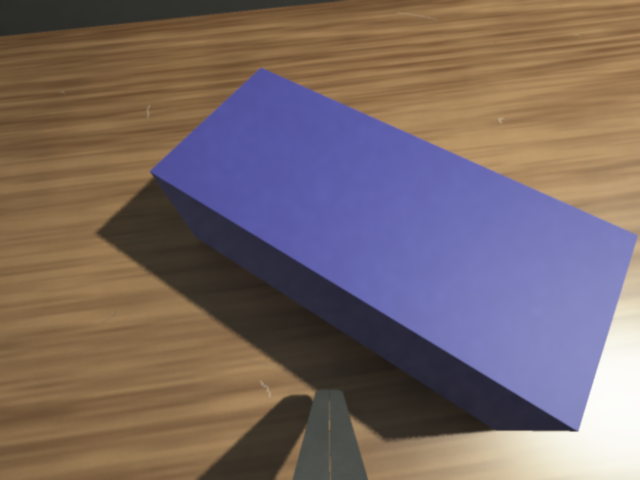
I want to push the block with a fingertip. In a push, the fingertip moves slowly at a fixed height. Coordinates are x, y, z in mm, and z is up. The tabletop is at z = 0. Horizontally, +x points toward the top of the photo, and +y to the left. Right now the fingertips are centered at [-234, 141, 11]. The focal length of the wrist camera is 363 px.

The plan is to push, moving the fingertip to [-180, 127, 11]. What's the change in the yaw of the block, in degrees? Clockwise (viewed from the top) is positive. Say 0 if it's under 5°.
0

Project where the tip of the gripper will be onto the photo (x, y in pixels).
[360, 254]

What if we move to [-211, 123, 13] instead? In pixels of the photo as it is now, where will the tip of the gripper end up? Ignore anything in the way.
[376, 329]

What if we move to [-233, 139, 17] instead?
[334, 391]

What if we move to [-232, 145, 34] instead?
[316, 380]
